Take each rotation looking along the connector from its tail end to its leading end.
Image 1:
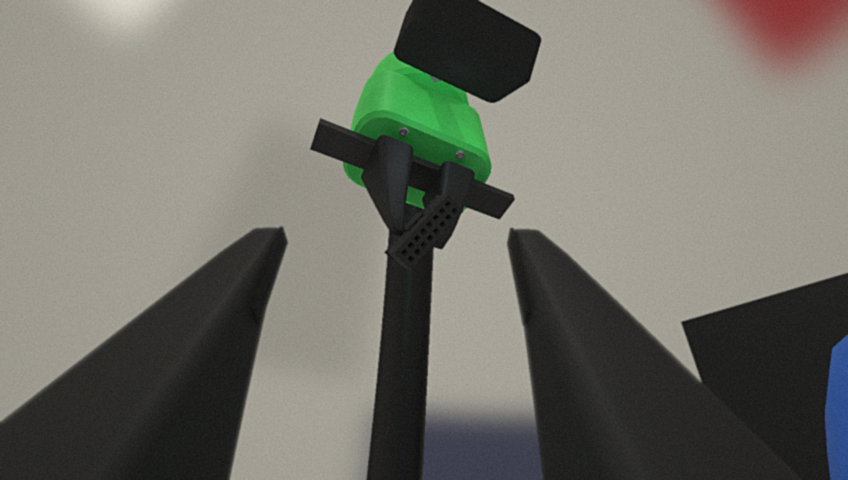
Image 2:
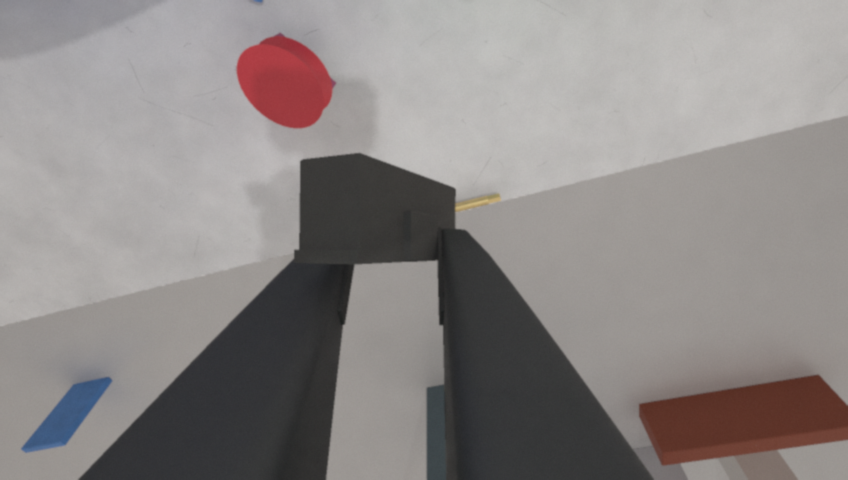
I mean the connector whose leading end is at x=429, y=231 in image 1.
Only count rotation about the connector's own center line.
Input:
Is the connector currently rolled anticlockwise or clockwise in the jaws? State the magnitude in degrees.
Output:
anticlockwise, 25.8°
